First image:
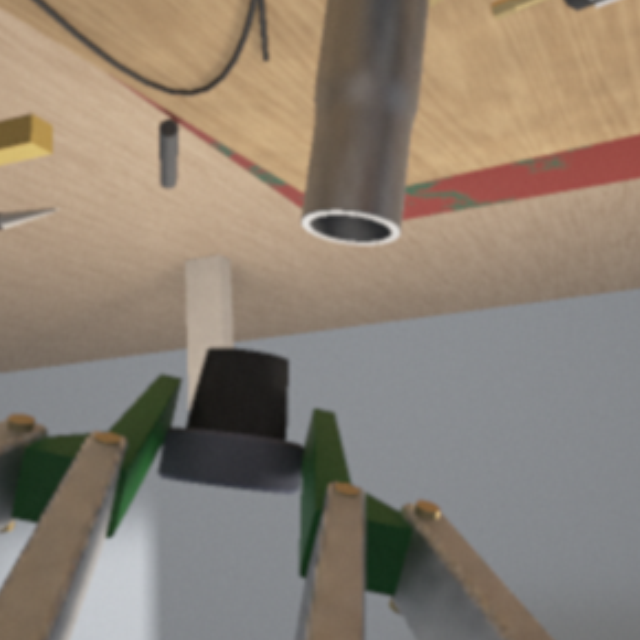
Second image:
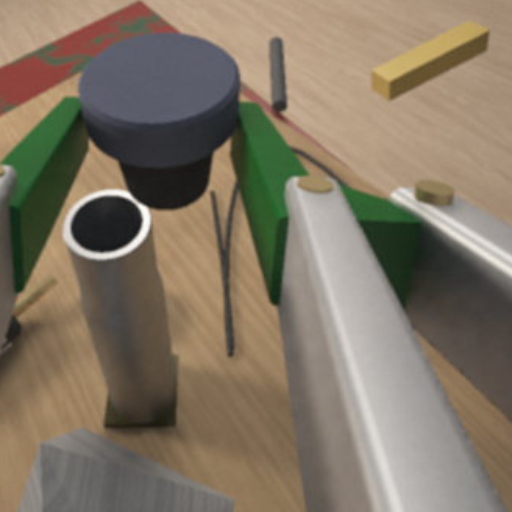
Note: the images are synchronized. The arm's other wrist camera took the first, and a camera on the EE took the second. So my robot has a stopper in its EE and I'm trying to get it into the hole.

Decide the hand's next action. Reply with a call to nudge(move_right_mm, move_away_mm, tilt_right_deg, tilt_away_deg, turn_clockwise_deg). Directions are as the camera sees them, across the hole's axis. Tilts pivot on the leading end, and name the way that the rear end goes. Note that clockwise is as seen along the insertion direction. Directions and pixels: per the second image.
nudge(-19.0, 27.0, 0, 0, 0)
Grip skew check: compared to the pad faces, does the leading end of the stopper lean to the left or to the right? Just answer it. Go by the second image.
Right
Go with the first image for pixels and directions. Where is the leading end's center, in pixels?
[248, 355]
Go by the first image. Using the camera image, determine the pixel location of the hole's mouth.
[350, 228]
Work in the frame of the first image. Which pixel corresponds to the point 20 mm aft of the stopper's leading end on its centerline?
[235, 437]
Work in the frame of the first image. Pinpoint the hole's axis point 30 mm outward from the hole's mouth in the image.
[338, 327]
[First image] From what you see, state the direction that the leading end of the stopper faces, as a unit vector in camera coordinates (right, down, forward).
[0.12, -0.96, 0.26]
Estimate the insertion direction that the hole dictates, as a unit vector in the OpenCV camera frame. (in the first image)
[0.12, -0.96, 0.26]
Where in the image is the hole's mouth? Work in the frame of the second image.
[106, 222]
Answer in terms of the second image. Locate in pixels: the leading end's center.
[167, 178]
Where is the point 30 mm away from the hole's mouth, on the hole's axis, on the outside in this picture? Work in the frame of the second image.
[92, 158]
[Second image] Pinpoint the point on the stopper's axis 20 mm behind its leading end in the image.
[161, 115]
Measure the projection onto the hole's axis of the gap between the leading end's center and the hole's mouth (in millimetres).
45
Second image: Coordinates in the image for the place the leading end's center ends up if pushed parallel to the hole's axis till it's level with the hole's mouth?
[177, 281]
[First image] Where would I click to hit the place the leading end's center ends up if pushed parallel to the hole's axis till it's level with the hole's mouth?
[273, 189]
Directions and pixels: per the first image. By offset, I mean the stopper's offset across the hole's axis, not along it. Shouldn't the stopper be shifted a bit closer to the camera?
No
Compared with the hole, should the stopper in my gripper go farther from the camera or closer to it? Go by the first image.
It should go farther from the camera.
